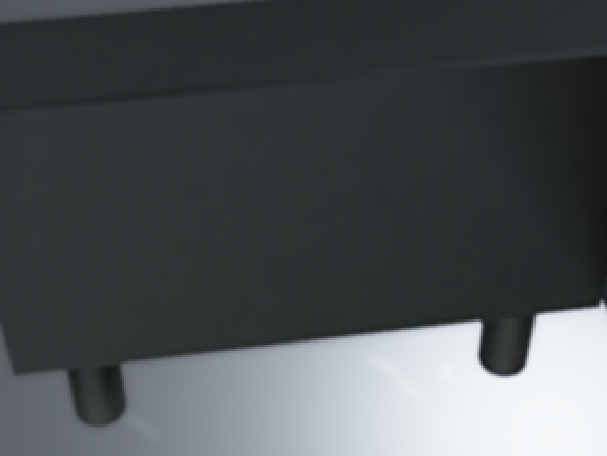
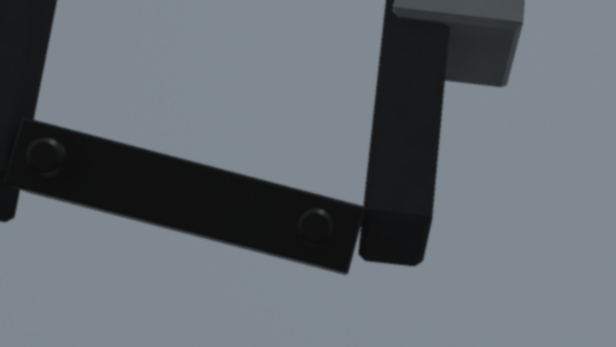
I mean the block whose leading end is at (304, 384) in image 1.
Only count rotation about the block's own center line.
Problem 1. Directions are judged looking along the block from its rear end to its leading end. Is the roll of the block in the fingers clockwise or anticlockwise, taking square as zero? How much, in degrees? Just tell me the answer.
Anticlockwise, 8°
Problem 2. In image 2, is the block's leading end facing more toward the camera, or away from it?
Toward
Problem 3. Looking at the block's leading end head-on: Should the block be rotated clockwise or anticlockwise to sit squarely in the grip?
Anticlockwise
